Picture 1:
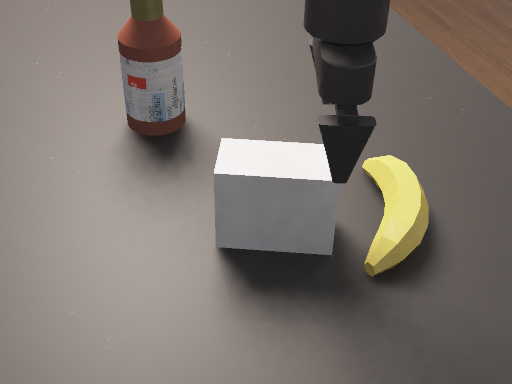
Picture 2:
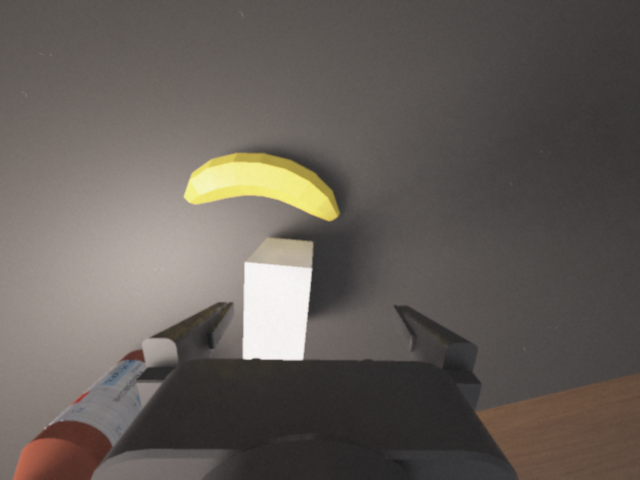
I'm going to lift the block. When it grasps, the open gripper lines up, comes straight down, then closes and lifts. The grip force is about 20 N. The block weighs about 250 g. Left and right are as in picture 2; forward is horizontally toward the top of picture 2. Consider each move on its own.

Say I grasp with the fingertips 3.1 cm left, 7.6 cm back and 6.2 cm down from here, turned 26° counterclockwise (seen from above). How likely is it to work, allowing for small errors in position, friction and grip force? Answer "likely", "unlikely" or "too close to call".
unlikely

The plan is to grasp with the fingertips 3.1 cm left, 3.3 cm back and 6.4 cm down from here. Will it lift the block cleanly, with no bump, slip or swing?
Yes.

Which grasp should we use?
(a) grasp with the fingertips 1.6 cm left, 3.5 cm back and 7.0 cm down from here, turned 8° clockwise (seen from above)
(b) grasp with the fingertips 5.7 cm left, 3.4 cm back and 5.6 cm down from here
(a)
